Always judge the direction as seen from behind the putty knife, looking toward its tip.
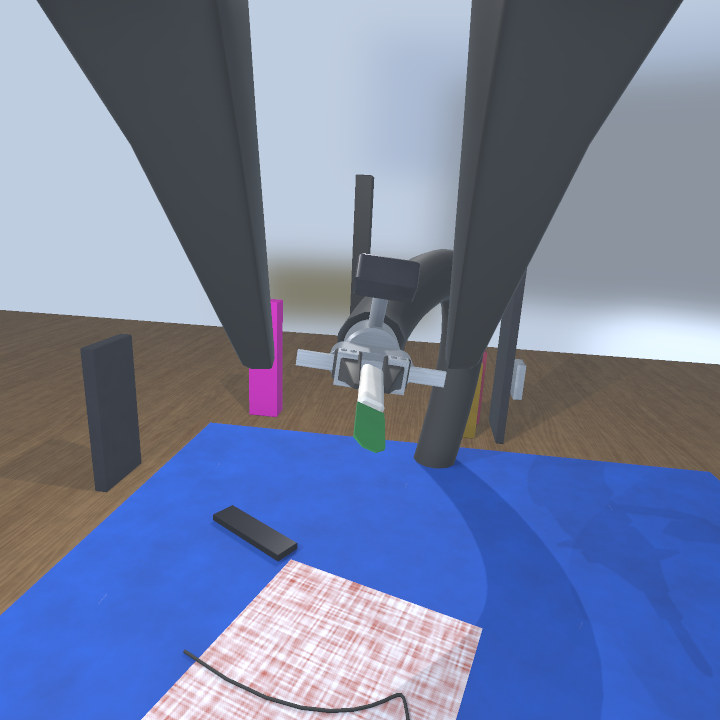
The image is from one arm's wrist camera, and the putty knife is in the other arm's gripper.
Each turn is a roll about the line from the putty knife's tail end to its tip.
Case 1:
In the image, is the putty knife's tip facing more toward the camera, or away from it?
toward
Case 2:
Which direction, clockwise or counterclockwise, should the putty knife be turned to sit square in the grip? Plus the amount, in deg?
17° clockwise
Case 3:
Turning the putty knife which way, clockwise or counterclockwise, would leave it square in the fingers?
clockwise
